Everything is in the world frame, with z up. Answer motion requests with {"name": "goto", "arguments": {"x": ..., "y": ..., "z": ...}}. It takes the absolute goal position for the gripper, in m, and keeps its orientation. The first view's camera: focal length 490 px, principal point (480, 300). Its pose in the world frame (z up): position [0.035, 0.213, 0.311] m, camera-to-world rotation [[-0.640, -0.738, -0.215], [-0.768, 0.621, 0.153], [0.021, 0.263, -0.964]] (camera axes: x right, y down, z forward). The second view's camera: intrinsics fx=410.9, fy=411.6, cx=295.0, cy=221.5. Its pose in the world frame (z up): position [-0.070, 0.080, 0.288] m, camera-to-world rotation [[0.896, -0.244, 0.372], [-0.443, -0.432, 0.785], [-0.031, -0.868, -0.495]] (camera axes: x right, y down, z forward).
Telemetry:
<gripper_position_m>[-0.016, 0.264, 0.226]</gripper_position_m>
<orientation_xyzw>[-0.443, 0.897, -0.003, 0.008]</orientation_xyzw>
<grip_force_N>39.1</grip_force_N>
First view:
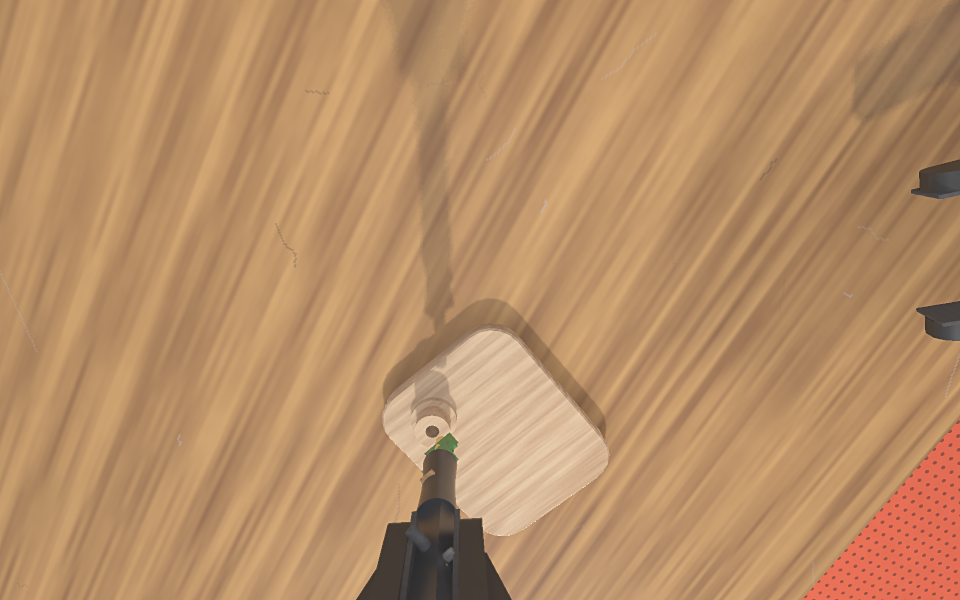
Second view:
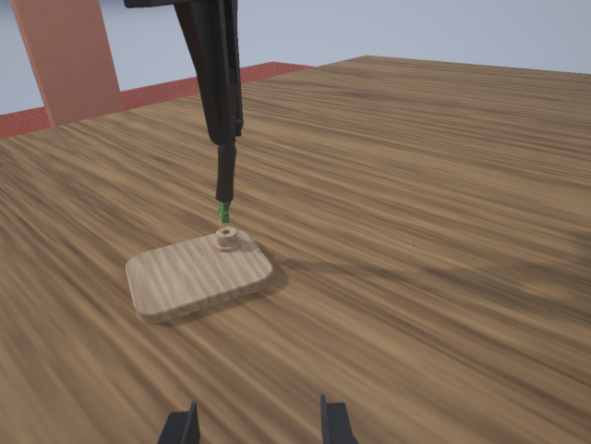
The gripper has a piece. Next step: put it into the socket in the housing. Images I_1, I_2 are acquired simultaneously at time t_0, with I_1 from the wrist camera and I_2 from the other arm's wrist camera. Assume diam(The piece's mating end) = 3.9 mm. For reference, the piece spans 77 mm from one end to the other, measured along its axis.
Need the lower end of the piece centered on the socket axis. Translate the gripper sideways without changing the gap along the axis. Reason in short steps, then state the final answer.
Now at [-0.016, 0.264, 0.226]
Move by [0.002, 0.002, 0.000]
x: -0.016 + 0.002 = -0.014
y: 0.264 + 0.002 = 0.266
z: 0.226 + 0.000 = 0.226
So: {"name": "goto", "arguments": {"x": -0.014, "y": 0.266, "z": 0.226}}
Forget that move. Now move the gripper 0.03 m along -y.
{"name": "goto", "arguments": {"x": -0.016, "y": 0.234, "z": 0.226}}
